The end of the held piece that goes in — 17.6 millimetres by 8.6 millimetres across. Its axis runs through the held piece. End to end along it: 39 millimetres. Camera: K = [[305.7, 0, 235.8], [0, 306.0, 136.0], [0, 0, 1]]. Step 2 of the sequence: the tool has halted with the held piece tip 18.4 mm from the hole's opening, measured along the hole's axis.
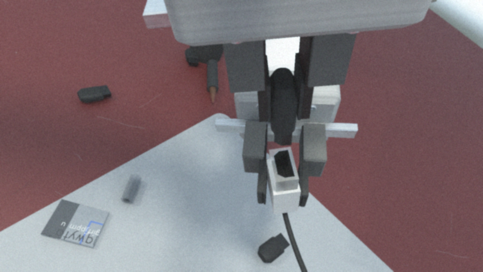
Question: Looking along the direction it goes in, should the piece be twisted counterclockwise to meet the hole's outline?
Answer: Yes.
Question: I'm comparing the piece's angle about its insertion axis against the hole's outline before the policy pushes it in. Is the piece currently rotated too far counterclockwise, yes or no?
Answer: No.
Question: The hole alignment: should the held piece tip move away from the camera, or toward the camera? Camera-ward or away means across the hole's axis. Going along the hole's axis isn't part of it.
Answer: Toward
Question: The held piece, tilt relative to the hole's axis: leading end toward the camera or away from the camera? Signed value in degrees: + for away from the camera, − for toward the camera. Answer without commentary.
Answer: 0
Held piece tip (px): (281, 132)
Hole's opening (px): (283, 163)
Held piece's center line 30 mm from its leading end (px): (282, 92)
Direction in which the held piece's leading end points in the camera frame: [0.10, 0.60, 0.80]
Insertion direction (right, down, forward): [0.10, 0.60, 0.80]
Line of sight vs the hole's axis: 32 degrees
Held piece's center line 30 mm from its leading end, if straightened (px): (282, 92)
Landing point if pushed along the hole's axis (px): (280, 151)
